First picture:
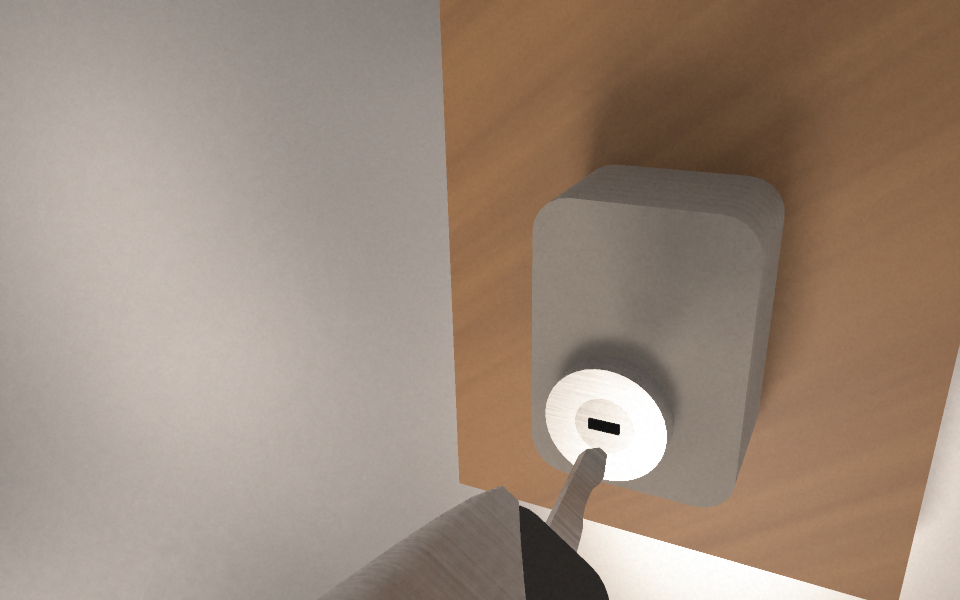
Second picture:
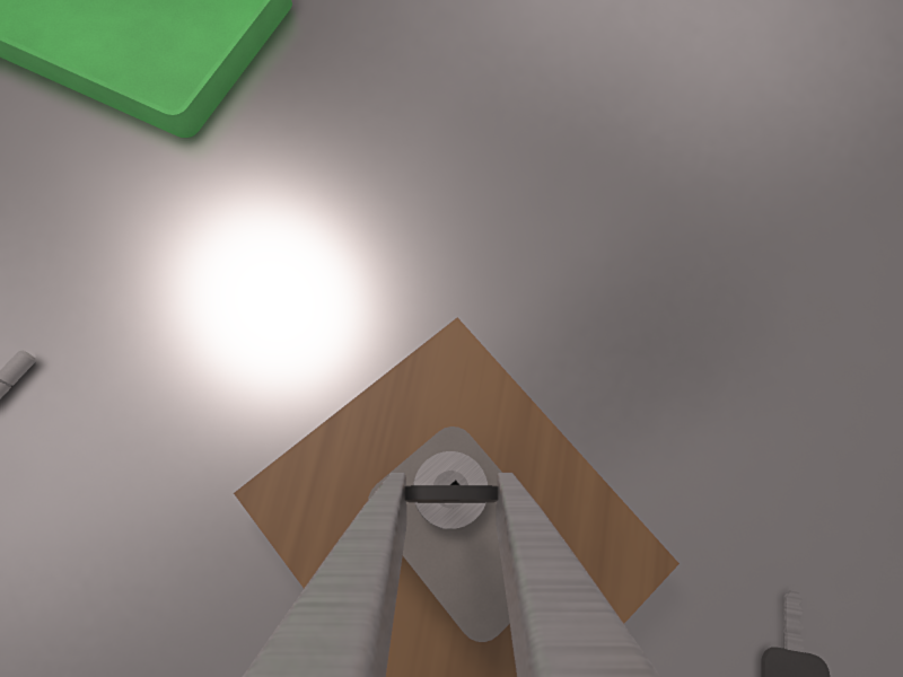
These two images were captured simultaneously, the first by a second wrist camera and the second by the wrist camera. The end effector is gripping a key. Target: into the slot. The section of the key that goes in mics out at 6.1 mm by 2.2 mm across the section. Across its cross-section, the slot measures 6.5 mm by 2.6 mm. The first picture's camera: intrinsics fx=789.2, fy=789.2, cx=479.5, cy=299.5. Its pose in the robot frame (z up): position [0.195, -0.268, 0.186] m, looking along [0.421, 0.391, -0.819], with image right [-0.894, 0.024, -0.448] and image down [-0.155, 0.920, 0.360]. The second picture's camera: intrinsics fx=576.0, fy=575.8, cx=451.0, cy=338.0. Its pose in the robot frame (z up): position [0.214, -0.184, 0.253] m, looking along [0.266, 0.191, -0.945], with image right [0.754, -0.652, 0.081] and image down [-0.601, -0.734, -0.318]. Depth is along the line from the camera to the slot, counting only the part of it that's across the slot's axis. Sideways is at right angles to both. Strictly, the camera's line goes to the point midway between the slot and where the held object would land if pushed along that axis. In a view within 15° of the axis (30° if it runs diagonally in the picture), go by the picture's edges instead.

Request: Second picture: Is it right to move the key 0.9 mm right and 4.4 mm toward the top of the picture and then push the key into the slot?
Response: Not yet. Swing the key's back end 5 degrees right, pivoting on its tip. Turn it 41 degrees counterclockwise, as seen from its back end. Then make that move, and slide it straight in.
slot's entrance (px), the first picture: [603, 426]
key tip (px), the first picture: [599, 453]
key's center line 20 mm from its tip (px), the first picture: [566, 525]
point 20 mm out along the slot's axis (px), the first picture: [567, 482]
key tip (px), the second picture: [451, 500]
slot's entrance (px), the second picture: [450, 489]
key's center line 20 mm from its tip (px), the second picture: [451, 497]
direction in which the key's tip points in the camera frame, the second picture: [0.00, 0.31, 0.95]
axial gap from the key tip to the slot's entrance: 13.3 mm
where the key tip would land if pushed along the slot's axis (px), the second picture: [448, 502]
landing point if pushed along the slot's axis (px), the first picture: [621, 418]
